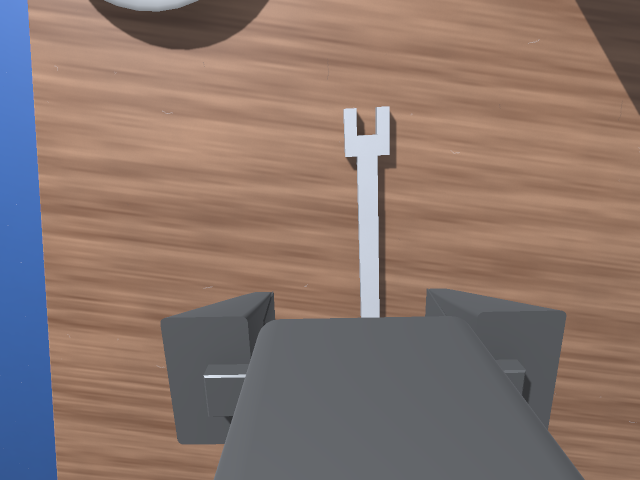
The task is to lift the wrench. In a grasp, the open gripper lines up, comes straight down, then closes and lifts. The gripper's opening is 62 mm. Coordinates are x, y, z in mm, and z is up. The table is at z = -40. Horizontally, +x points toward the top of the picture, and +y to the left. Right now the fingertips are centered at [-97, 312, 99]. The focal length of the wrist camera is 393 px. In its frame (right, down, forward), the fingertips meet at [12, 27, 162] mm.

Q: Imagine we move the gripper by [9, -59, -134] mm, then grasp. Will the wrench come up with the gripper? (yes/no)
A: no

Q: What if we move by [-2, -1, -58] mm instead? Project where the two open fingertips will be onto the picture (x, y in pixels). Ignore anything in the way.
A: [288, 265] and [400, 262]

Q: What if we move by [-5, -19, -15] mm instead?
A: [319, 303] and [457, 301]

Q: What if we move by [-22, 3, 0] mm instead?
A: [269, 354] and [415, 351]

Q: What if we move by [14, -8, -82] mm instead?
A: [303, 226] and [406, 224]
